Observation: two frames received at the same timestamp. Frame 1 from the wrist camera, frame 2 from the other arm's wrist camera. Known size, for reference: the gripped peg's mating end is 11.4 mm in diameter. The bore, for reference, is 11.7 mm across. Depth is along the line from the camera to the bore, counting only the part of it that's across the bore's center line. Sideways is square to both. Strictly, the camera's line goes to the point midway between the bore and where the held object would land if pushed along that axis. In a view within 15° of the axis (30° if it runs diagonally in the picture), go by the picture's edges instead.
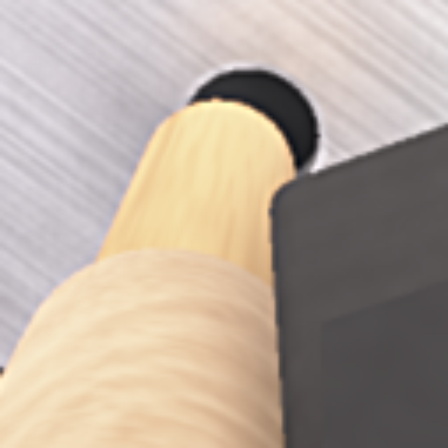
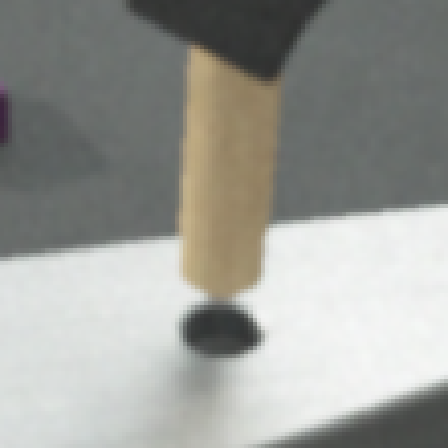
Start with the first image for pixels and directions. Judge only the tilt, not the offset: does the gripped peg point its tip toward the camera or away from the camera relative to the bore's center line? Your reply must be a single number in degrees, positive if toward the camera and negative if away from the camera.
-4

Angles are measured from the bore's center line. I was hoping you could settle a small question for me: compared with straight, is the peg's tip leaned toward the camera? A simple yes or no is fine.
No

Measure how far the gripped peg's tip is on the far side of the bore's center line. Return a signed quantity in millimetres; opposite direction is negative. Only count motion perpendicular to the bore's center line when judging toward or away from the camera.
0.5
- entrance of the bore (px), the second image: (223, 327)
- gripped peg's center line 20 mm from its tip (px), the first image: (200, 252)
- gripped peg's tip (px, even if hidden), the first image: (218, 171)
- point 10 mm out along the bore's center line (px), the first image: (233, 174)
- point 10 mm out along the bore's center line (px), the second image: (226, 271)
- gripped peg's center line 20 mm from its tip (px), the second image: (230, 150)
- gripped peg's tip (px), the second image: (220, 279)
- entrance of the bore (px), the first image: (248, 139)
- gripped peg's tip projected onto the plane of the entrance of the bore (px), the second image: (217, 331)
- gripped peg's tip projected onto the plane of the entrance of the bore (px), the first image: (234, 139)
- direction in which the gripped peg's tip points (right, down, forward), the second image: [0.00, 0.76, 0.65]

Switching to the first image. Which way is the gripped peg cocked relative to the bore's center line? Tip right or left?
left

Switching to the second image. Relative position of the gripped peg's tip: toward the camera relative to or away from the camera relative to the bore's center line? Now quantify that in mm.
1.0 mm toward

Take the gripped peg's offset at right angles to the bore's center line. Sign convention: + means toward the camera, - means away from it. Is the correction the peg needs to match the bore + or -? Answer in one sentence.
The correction is -.
